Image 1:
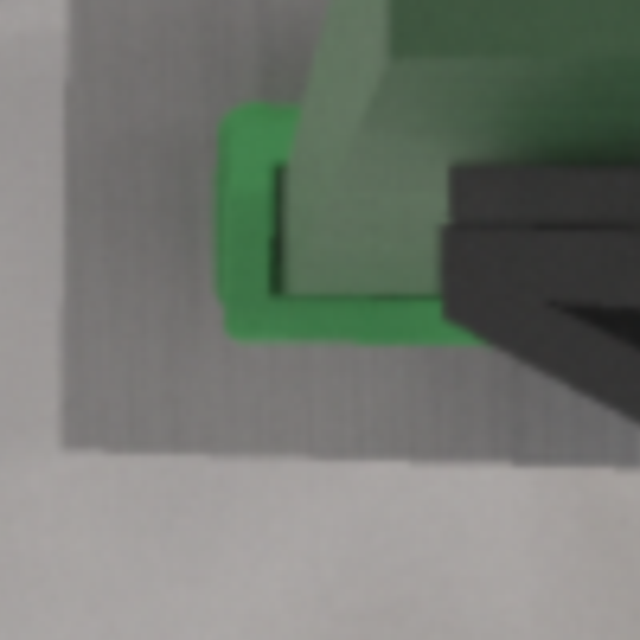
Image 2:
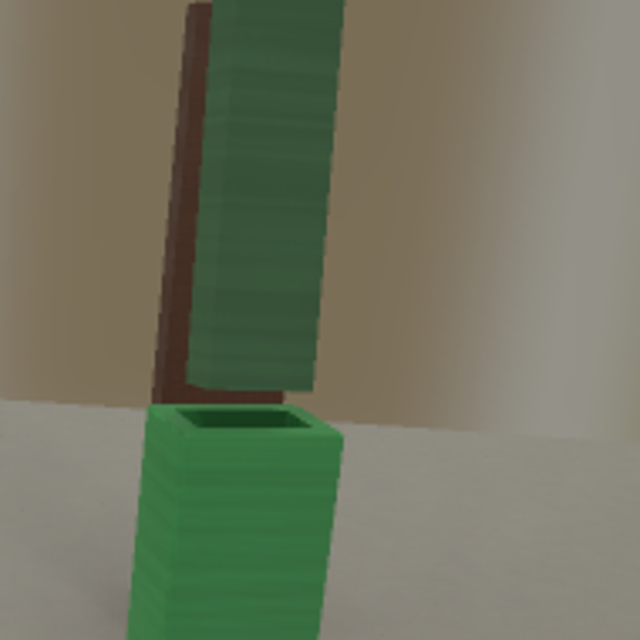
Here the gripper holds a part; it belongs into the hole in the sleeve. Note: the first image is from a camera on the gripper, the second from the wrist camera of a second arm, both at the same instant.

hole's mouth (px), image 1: (387, 232)
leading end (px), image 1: (393, 237)
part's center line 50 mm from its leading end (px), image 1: (469, 145)
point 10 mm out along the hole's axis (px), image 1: (394, 238)
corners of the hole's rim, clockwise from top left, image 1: (271, 164), (507, 167), (504, 302), (269, 297)
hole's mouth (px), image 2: (243, 419)
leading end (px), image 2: (249, 387)
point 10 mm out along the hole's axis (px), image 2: (251, 351)
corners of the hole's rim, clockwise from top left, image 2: (174, 409), (286, 410), (315, 428), (198, 428)
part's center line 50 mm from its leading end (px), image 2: (275, 30)
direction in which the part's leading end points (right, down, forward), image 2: [-0.05, 0.99, 0.13]
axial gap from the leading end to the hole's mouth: 4.7 mm
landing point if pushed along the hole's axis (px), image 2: (245, 419)
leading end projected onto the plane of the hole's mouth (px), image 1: (390, 234)

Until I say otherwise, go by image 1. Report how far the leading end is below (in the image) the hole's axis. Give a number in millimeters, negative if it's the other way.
+0.1

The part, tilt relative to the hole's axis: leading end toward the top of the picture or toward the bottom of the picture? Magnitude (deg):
down, 8°

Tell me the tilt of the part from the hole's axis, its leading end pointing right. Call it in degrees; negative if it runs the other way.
-1
